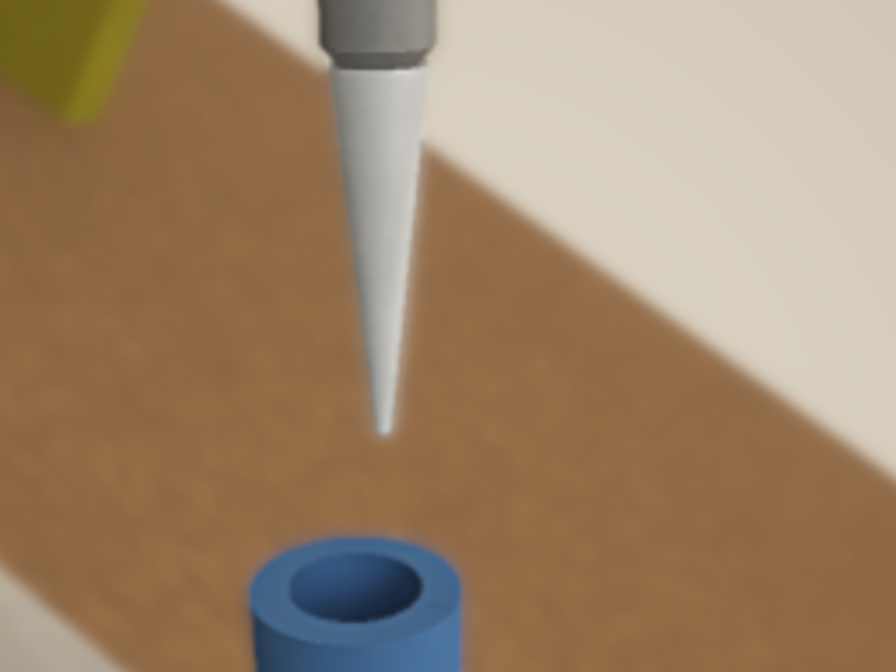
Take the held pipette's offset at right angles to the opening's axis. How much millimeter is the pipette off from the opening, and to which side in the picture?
2.1 mm to the right
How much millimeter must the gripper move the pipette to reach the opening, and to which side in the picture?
2.1 mm to the left
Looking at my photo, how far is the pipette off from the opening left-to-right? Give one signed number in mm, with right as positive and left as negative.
+2.1 mm
